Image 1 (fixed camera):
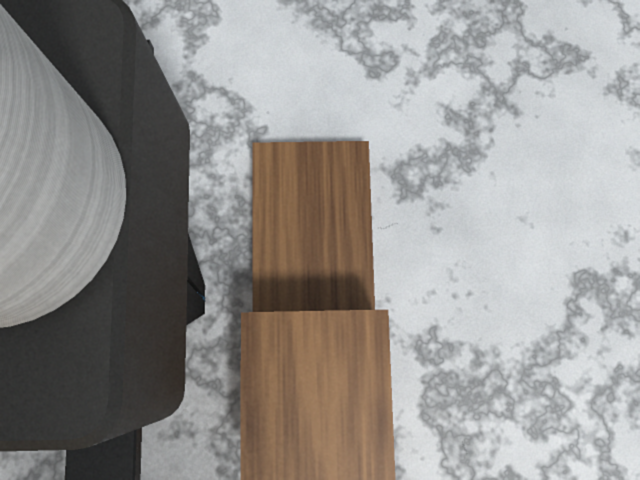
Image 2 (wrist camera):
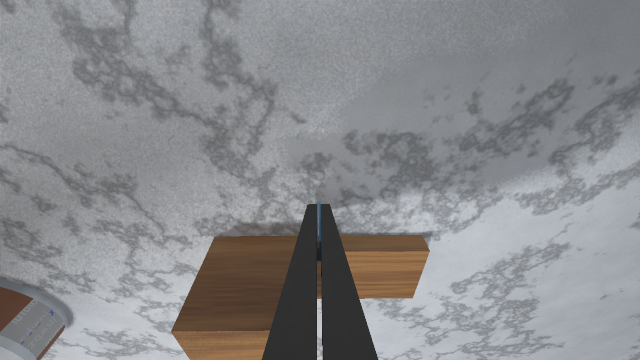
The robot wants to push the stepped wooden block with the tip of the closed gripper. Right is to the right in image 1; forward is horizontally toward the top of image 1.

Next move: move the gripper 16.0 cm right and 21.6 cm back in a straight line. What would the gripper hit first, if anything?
The stepped wooden block
